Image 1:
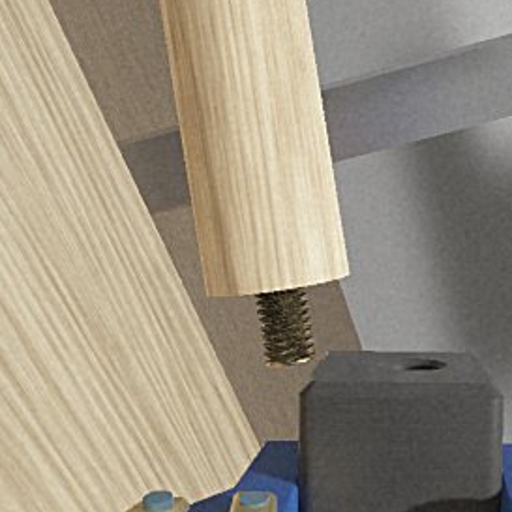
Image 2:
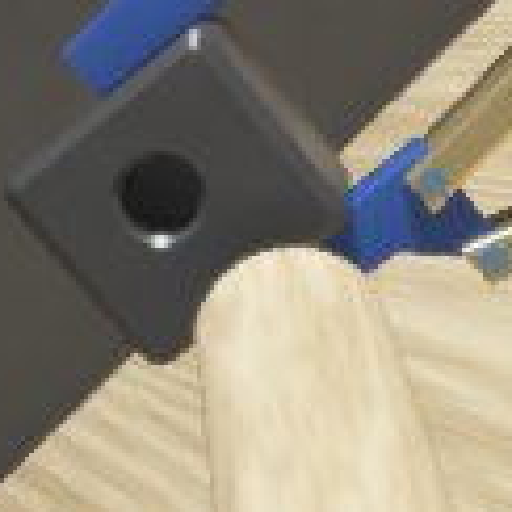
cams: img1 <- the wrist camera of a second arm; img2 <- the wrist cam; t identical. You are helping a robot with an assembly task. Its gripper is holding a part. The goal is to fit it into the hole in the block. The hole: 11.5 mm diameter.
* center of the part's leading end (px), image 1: (291, 360)
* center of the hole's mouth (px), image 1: (412, 364)
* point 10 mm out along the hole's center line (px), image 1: (413, 313)
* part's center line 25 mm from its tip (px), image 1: (270, 228)
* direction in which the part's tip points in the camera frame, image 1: [0.14, 0.98, 0.14]
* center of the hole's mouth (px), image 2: (159, 198)
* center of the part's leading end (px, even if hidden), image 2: (284, 305)
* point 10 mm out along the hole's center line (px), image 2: (150, 212)
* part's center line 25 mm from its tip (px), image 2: (299, 368)
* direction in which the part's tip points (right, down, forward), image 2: [-0.15, -0.33, 0.93]
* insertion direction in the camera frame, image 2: [-0.02, -0.24, 0.97]
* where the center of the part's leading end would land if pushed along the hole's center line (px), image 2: (285, 303)
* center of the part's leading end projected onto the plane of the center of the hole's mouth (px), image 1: (291, 366)
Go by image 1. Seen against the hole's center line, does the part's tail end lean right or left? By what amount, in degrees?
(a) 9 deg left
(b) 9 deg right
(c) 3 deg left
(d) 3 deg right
a
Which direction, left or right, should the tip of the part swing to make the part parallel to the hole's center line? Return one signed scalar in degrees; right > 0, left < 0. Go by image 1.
-9
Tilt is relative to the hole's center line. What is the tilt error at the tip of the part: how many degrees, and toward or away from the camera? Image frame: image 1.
2° away from the camera
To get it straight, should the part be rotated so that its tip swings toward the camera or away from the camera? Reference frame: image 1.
Toward the camera
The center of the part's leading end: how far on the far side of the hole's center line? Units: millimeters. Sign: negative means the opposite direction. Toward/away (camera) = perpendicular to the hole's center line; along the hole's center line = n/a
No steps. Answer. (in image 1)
-3
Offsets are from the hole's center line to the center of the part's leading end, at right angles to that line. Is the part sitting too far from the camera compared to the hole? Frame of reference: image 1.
No
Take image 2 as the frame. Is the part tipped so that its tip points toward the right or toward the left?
Its tip points toward the left.
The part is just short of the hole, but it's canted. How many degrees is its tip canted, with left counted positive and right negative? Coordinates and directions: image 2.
+7°
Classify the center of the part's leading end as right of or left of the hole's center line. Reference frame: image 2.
right
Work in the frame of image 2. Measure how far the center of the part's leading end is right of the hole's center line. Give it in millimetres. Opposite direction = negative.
18
